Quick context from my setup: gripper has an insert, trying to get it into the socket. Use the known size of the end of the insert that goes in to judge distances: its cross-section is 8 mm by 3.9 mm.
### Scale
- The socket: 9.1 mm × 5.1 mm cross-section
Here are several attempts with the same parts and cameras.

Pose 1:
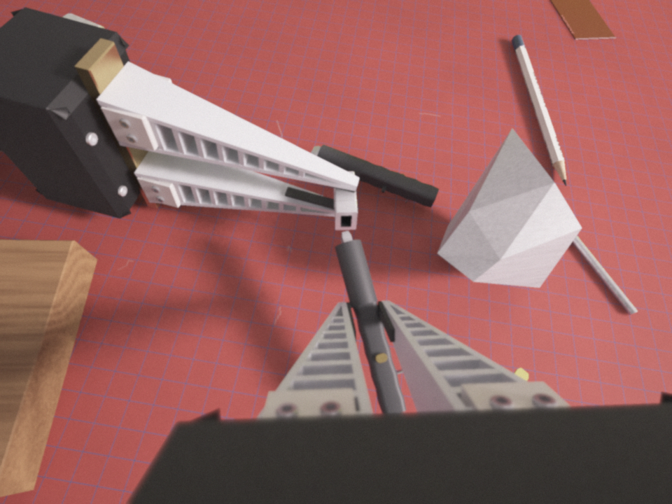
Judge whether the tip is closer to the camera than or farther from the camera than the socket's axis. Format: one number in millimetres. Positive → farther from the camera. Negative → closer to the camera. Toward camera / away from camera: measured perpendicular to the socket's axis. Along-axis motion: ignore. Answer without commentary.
2.0
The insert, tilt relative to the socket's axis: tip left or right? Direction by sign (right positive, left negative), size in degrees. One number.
-12
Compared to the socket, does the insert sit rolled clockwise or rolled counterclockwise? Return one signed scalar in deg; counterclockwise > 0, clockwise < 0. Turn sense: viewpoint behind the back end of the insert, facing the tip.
0
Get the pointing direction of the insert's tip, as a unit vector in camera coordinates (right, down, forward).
[-0.26, -0.95, 0.17]

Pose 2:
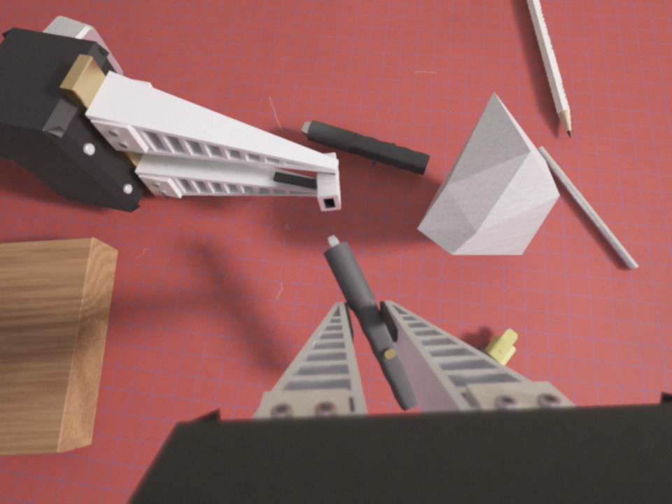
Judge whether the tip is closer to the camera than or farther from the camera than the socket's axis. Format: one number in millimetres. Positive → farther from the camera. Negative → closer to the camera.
-1.2
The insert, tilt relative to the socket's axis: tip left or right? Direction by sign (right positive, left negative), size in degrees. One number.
-22
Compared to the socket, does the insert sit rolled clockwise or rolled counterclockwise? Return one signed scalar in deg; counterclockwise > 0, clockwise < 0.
-7
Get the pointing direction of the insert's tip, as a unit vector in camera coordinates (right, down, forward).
[-0.43, -0.88, 0.18]

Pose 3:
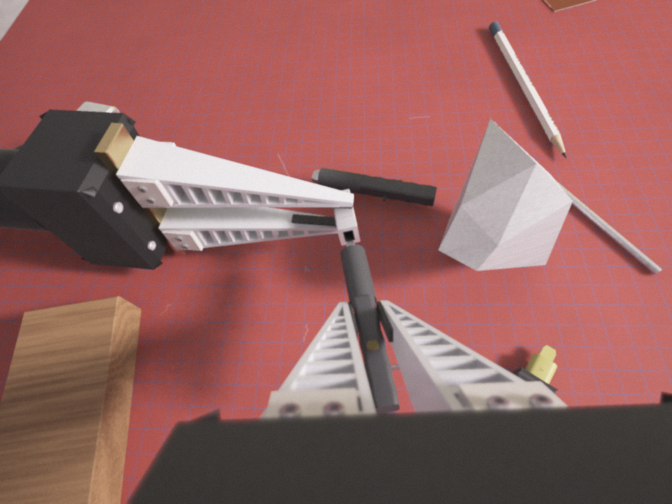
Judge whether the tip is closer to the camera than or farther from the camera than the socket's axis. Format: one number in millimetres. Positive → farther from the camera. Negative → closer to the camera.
3.5
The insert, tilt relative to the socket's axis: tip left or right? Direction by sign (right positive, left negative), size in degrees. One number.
-1
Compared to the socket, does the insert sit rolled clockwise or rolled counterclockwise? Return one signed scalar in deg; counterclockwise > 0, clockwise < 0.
-1
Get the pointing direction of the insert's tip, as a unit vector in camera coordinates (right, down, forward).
[-0.14, -0.78, 0.61]

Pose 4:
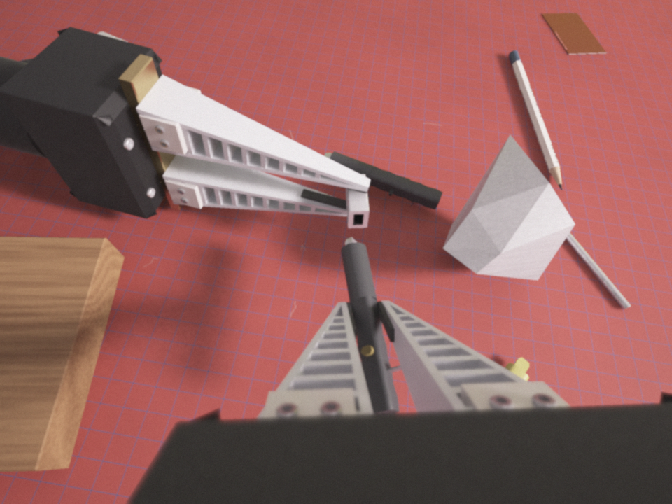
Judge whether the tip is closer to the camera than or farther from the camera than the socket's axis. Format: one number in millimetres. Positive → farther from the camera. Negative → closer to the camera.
2.9
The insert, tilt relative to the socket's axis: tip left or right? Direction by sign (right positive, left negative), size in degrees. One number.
-6
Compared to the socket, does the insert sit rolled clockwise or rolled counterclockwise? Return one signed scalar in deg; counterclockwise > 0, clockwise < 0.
30
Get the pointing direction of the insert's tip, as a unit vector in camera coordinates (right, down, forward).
[-0.13, -0.84, 0.53]

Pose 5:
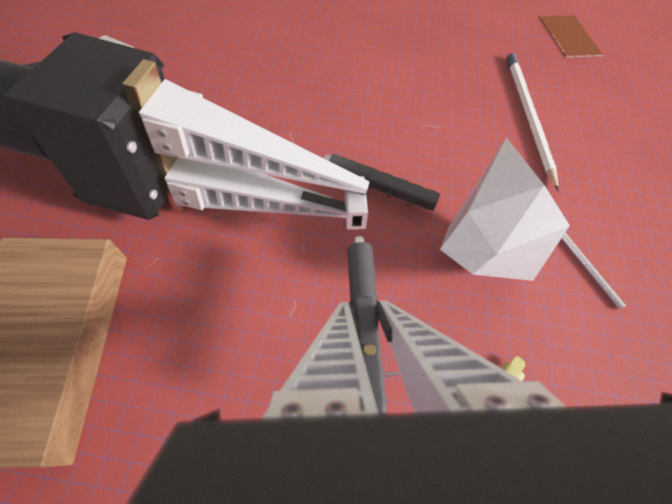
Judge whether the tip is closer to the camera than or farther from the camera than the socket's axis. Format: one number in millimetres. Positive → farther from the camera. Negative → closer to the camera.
0.0
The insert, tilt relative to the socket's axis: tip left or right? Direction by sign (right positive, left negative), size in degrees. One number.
0
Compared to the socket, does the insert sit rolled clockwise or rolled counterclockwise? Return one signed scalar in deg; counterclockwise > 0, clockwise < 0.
0
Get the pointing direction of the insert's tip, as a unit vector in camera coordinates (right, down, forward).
[-0.04, -0.85, 0.52]

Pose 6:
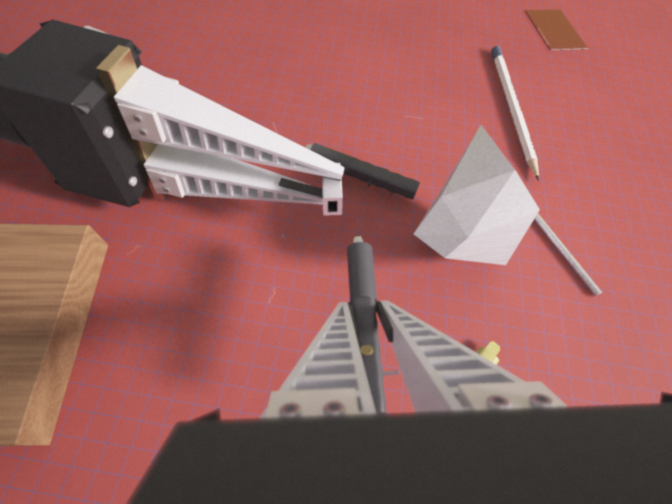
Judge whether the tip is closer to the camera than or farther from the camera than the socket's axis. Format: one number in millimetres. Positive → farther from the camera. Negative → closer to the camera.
2.7
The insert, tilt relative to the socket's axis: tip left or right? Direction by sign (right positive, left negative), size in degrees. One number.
0
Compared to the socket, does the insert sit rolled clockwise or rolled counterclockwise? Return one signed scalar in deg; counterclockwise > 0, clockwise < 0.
11
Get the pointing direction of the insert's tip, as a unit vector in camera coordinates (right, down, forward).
[-0.04, -0.85, 0.52]

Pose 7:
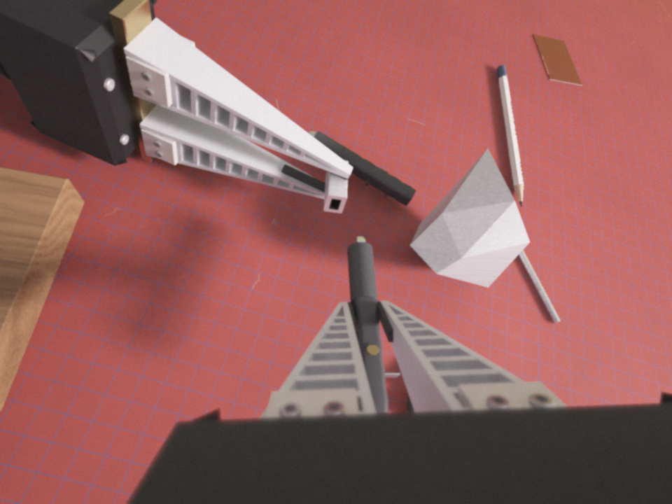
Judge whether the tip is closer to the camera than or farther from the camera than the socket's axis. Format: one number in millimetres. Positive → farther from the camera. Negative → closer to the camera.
2.9
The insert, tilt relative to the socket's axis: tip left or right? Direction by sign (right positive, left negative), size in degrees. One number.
-4
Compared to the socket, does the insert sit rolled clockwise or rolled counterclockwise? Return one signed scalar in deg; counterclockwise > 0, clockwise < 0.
0
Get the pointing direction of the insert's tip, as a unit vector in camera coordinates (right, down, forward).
[-0.04, -0.85, 0.52]

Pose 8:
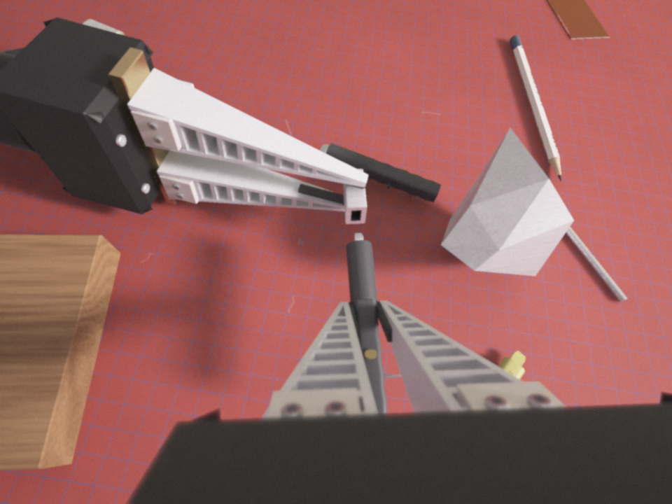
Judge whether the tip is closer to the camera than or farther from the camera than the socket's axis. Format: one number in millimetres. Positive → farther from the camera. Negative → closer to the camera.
0.5
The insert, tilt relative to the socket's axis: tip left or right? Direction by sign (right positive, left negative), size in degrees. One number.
0
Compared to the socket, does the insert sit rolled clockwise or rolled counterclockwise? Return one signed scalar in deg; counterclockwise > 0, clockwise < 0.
0
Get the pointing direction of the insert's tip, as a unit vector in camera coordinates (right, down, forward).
[-0.06, -0.91, 0.41]
